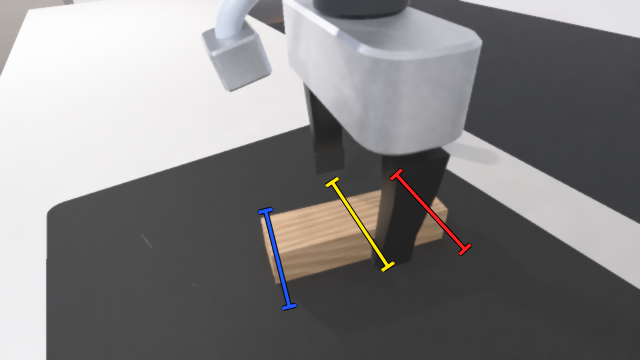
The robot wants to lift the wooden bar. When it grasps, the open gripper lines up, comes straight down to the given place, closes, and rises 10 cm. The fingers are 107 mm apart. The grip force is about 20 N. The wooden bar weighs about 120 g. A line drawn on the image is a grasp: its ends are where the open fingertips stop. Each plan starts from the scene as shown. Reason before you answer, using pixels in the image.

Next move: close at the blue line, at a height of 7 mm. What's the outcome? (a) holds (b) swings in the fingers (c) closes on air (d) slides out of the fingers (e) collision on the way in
Open fingertips: (265, 210) and (289, 306)
Way in: clear.
The fingers overlap it by 25 mm from their tips.
Width at the pads: 41 mm
Once gripped, the pads press on it head-on.
Weight: about 120 g
Center of mass: (354, 228), 67 mm horizontally from the middle of where it's gripped
The pads can hold that.
Answer: a

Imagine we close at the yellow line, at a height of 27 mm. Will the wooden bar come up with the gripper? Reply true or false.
Open fingertips: (332, 182) and (387, 266)
Way in: clear.
The fingers overlap it by 5 mm from their tips.
Width at the pads: 42 mm
Once gripped, the pads press on it head-on.
Weight: about 120 g
Center of mass: (354, 228), 2 mm horizontally from the middle of where it's gripped
The pads can hold that.
Answer: true
